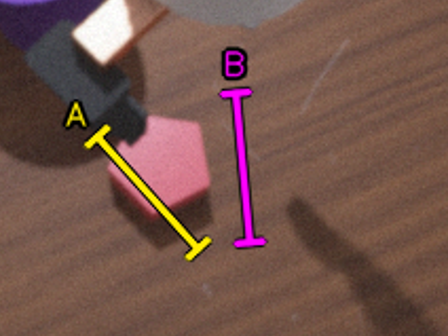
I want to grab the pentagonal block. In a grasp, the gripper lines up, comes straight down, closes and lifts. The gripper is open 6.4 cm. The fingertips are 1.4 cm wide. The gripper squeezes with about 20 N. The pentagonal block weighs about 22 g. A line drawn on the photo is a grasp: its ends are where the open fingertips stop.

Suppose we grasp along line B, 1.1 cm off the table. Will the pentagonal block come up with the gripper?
No
